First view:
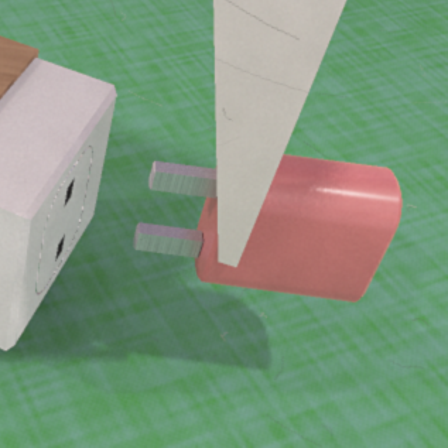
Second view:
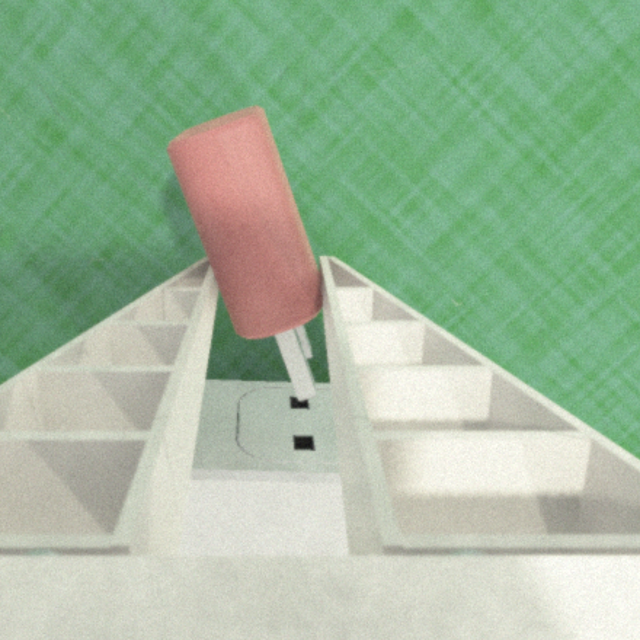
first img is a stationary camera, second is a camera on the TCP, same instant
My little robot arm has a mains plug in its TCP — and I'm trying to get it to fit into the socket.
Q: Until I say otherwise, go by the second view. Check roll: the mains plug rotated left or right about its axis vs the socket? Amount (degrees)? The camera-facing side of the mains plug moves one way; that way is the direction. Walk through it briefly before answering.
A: Across its tip, its midline runs from [297, 376] to [314, 371]
Matched to the socket, that would run from [297, 376] to [314, 370]
So it's rolled about 1° left
So: 1° left
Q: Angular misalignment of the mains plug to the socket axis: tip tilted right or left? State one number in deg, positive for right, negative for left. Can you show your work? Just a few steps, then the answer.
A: Tip at [306, 373]
50 mm back along its center line: [232, 167]
If it were straight, that would be at [319, 155]
The difference has a component of 86.2 px left
At about 4.71 px/mm, that's 86.2 / 4.71 = 18.3 mm
Its rear end leans asin(18.3 / 50) = 21° that way, so its tip points right
So: 21
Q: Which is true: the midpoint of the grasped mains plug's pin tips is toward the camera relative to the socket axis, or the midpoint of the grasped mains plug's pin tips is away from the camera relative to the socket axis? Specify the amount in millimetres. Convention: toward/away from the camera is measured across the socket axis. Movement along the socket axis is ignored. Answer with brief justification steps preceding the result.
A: The second view: tip at [306, 373], socket at [301, 421]
The first view: tip at [143, 206], socket at [64, 220]
Let g be the gap along the axis, d the offset away from the second view's camera, and s the offset to the right in the second view
s ≈ 0.4 mm
In the second view it looks 10.9 mm out along the axis: 0.89 g + 0.45 d = 10.9
In the first view it looks -11.2 mm across the axis (down is positive): 0.74 d + 0.67 s = -11.2
Solving: g = 20.1 mm, d = -15.5 mm
So: 15.5 mm toward
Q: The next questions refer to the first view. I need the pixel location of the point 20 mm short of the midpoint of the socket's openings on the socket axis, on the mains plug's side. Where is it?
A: [132, 248]
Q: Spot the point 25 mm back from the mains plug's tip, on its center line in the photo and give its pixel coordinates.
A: [238, 219]
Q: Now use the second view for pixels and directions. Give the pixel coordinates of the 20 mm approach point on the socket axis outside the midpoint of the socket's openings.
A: [305, 348]
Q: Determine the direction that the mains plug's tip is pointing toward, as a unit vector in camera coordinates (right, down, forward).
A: [0.32, 0.91, 0.26]
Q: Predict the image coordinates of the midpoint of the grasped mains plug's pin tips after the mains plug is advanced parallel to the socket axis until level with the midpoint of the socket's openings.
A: [301, 451]
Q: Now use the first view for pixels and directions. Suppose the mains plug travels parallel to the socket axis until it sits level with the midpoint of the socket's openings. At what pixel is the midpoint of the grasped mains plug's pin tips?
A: [72, 178]
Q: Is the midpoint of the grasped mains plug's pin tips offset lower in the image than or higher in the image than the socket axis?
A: higher
